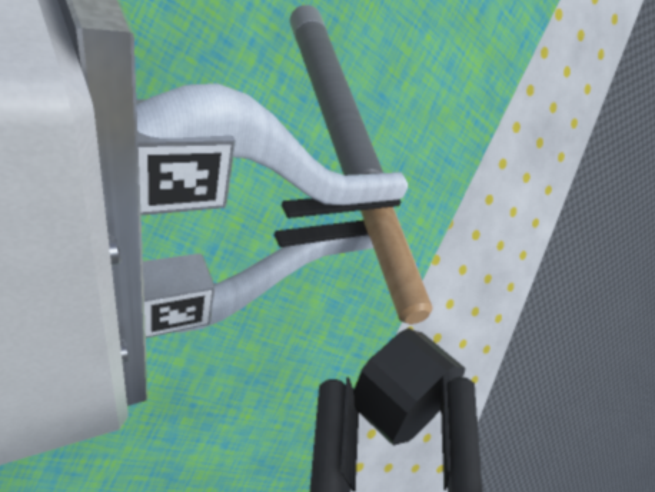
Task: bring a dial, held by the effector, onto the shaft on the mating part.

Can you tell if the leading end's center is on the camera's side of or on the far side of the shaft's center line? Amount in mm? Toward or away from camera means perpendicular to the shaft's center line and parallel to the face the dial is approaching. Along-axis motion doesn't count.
5.1 mm to the camera's side
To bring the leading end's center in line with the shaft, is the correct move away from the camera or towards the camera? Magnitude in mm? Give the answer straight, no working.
5.1 mm away
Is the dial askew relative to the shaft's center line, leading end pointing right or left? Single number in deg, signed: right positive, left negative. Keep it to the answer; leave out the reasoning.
-28.2
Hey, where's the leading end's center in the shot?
(386,366)
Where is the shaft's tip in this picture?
(417,317)
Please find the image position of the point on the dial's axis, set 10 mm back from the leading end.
(419,395)
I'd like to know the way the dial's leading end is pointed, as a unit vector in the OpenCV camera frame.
[-0.73, -0.59, 0.36]
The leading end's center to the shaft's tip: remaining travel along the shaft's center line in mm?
11.5 mm
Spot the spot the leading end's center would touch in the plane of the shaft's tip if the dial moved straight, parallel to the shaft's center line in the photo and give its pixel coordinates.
(372,323)
